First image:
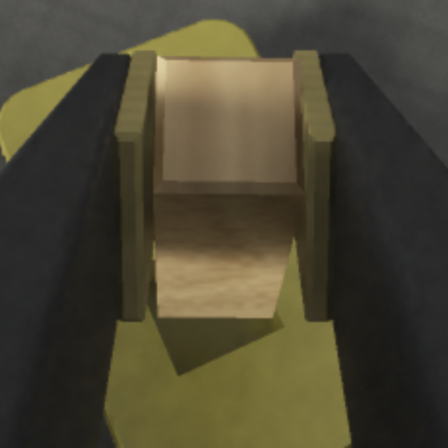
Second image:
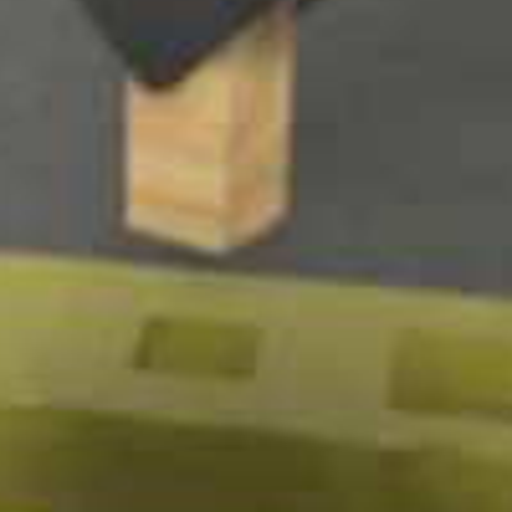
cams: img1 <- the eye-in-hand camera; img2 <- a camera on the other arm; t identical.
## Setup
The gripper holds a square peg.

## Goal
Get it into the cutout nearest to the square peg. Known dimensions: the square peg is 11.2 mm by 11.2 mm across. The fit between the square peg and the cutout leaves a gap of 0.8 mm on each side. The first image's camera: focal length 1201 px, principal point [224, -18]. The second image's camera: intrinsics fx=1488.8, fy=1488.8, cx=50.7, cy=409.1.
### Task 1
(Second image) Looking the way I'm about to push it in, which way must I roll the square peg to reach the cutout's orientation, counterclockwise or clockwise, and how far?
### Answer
Counterclockwise, 24.8°.
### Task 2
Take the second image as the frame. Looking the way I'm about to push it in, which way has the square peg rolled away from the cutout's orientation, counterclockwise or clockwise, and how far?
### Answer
Clockwise, 24.8°.
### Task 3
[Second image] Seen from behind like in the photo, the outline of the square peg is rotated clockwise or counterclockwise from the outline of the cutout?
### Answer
clockwise
